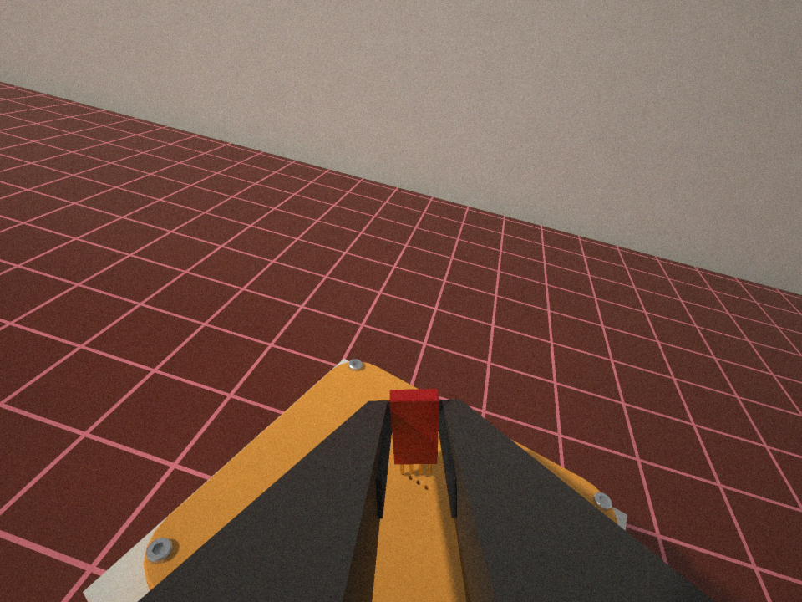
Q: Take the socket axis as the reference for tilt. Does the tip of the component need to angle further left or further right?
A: Further left

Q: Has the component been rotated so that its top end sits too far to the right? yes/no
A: no

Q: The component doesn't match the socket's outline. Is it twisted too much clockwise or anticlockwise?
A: anticlockwise

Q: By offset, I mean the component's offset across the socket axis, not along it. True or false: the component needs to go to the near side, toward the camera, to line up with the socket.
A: True

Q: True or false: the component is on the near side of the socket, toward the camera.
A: False

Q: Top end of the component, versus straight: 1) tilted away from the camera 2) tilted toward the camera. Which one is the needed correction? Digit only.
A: 1

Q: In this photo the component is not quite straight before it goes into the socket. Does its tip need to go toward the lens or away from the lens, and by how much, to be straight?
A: Toward the lens, 8°
